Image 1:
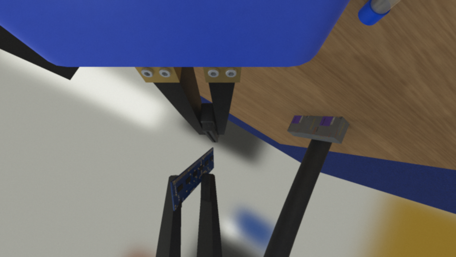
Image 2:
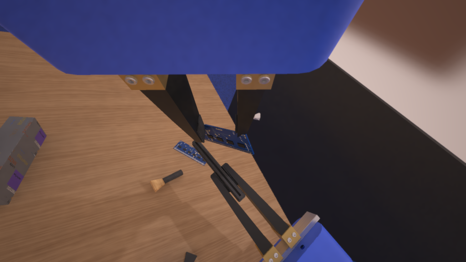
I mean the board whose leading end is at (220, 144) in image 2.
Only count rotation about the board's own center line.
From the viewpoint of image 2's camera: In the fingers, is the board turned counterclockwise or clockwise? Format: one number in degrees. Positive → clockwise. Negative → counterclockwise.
31
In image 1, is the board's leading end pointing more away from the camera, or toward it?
Toward
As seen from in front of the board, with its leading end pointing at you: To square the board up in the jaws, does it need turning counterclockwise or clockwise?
Clockwise
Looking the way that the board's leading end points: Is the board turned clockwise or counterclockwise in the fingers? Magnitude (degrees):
31° clockwise
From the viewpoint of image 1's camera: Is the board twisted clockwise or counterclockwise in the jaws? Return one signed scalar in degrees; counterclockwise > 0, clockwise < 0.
31
